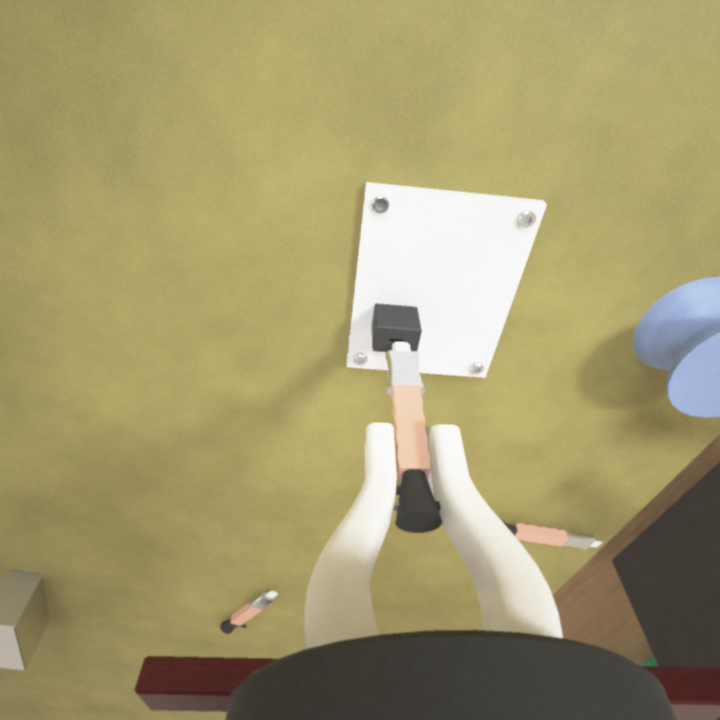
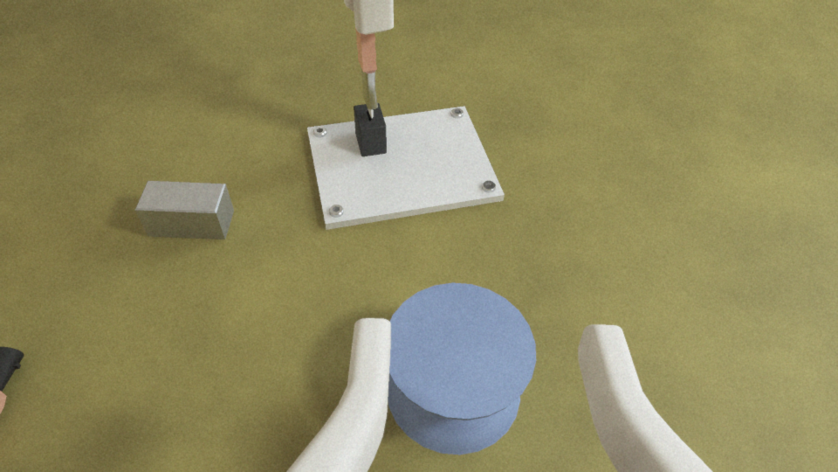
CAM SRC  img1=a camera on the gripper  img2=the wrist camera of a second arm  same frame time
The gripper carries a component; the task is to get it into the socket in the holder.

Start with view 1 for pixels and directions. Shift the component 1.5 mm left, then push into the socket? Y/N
No. Roll the component 4° clockwise, as seen from its back end. Then make that move, and guide it straight in.
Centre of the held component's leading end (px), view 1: (401, 343)
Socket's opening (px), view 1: (396, 341)
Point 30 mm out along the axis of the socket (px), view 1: (402, 395)
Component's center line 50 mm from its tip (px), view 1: (411, 448)
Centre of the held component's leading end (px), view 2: (371, 114)
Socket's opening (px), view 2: (369, 115)
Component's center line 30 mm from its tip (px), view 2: (366, 55)
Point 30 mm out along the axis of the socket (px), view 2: (366, 57)
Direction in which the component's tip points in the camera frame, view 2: [0.00, 0.64, 0.77]
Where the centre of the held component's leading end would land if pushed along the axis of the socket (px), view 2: (371, 117)
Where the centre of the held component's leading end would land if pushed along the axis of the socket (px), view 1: (400, 340)
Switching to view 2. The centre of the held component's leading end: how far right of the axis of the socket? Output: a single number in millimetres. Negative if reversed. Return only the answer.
0.7
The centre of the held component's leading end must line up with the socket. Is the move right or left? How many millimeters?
Left, 0.7 mm
